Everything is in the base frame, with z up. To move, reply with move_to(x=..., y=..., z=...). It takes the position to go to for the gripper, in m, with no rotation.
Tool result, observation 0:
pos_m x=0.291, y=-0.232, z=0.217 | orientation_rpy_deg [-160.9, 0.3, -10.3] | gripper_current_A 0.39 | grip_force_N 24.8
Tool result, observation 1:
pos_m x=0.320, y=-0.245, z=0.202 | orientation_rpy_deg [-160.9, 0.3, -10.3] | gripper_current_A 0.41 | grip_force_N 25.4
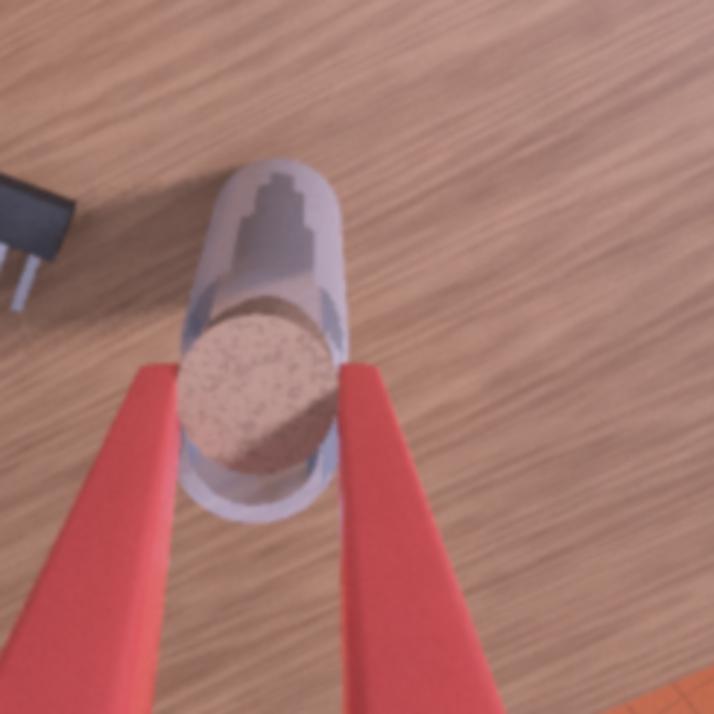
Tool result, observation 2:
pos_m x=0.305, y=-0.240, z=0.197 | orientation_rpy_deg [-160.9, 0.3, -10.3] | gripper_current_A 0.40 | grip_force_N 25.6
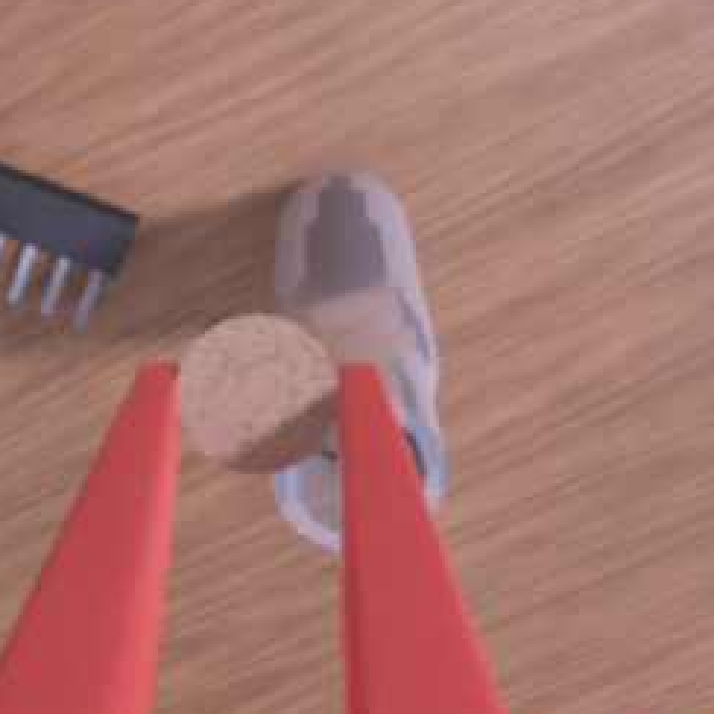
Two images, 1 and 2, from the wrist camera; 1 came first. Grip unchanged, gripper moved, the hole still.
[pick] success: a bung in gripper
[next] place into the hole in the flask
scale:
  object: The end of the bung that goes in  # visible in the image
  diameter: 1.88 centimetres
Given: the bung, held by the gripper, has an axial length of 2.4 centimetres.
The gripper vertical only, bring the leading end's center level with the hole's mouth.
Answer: move_to(x=0.305, y=-0.240, z=0.196)
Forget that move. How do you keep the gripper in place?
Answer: move_to(x=0.305, y=-0.240, z=0.197)
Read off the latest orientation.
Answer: [-160.9, 0.3, -10.3]
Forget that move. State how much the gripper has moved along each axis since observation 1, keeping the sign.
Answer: x=-0.015, y=0.005, z=-0.005
